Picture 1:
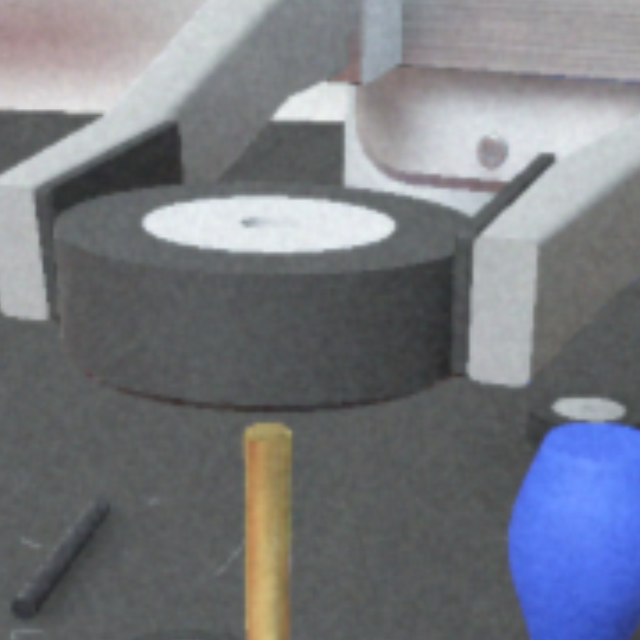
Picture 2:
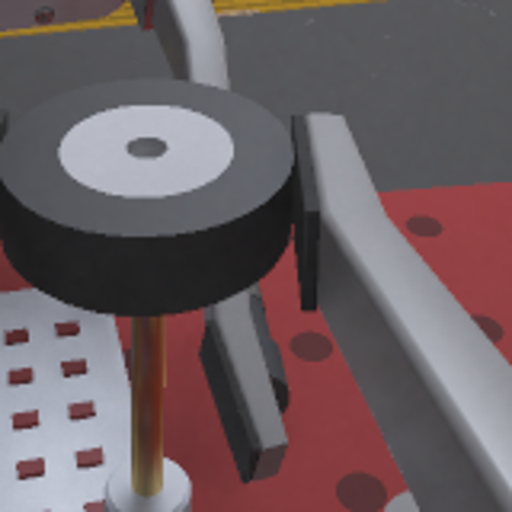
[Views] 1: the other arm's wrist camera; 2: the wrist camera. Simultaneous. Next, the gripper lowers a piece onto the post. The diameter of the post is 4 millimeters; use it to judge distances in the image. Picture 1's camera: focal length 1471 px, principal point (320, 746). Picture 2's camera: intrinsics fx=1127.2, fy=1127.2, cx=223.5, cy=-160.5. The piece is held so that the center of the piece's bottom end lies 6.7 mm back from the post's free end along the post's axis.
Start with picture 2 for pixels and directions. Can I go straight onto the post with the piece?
Yes. It's lined up and straight, so guide it straight on.
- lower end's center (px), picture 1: (269, 349)
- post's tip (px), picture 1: (267, 429)
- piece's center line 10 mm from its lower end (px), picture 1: (269, 223)
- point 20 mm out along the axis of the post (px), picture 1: (267, 179)
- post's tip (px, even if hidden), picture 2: (147, 274)
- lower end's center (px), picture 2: (147, 224)
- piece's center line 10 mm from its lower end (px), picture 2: (146, 147)
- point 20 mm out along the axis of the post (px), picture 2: (147, 120)
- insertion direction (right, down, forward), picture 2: [-0.02, 0.97, 0.26]
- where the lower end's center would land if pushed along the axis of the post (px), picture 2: (146, 274)
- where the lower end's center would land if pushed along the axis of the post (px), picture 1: (269, 428)
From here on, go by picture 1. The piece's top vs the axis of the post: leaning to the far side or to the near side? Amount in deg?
0°
